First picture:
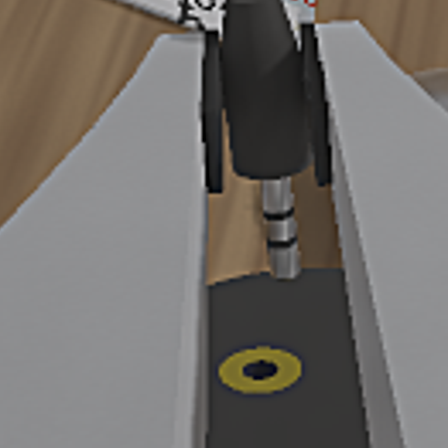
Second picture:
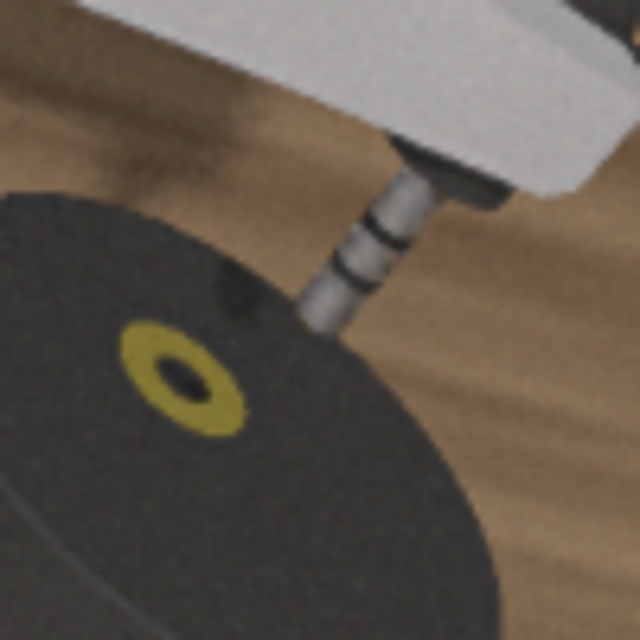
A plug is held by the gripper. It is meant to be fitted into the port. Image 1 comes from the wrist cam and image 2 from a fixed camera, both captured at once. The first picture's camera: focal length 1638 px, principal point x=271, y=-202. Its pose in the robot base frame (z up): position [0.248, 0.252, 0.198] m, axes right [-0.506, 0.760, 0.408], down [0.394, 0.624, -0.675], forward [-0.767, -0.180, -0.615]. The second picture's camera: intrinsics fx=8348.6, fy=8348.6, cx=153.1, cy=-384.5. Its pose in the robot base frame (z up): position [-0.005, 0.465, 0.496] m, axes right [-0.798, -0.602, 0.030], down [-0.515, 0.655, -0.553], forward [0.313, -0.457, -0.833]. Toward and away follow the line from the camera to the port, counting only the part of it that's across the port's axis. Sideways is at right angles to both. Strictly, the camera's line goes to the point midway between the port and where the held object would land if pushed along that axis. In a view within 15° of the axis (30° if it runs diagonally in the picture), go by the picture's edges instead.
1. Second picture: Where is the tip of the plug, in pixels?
x=313, y=323

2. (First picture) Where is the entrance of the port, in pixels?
x=260, y=370

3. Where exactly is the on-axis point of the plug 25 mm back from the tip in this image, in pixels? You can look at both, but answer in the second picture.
x=548, y=27

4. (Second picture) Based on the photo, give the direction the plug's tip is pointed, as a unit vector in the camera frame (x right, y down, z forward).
[-0.56, 0.74, 0.37]

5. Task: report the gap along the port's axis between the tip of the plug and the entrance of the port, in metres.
0.010 m

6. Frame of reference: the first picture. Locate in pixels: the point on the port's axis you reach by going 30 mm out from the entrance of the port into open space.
x=247, y=124

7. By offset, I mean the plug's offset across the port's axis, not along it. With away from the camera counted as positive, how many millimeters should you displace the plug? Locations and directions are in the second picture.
2 mm

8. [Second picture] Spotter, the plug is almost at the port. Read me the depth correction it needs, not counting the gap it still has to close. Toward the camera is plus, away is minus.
-2 mm

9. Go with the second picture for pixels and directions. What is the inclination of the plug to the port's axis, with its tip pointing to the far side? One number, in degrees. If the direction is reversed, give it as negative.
-3.4

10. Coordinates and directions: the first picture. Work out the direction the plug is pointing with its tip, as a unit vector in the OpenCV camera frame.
[0.11, 0.97, 0.20]

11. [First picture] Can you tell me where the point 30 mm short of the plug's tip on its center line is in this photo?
x=256, y=29

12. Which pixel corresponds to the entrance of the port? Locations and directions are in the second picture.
x=182, y=379

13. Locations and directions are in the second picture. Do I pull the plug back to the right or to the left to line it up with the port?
left

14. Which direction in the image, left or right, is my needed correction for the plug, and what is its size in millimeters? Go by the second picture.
Left, 4 mm

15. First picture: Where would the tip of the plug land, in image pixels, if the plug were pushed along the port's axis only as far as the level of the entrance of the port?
x=289, y=355

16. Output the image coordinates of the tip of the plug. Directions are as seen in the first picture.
x=285, y=275

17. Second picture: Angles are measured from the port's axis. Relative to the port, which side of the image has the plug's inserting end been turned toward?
Right

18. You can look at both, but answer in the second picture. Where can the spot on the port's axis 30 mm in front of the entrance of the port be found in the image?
x=461, y=46

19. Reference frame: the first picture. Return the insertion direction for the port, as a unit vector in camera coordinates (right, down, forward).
[0.05, 0.98, 0.19]

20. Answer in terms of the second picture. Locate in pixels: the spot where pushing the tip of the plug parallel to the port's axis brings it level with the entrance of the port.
x=220, y=433

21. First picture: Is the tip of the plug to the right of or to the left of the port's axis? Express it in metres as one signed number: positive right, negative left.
0.003

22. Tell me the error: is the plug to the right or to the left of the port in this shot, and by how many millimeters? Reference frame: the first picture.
To the right, 3 millimeters

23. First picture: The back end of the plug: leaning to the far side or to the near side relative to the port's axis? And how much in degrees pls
near side, 0.2°
